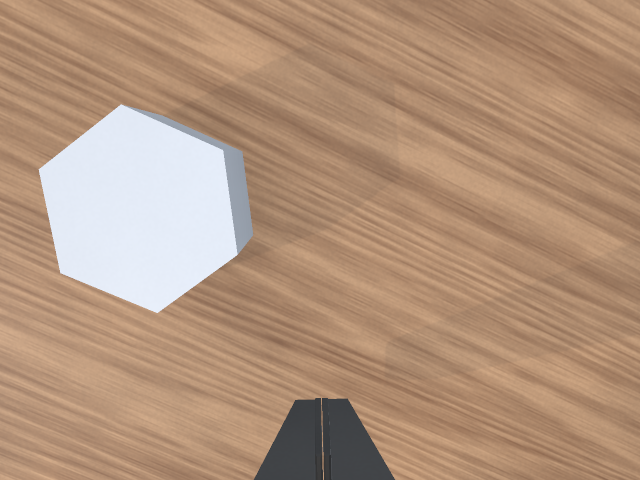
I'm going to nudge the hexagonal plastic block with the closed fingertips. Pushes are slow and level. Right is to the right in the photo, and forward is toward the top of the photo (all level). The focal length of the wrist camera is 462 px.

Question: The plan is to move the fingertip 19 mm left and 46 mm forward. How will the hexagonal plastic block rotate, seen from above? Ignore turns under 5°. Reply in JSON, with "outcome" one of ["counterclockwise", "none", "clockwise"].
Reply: {"outcome": "counterclockwise"}

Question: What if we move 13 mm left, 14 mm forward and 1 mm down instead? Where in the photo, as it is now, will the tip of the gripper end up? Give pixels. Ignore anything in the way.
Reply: [264, 360]
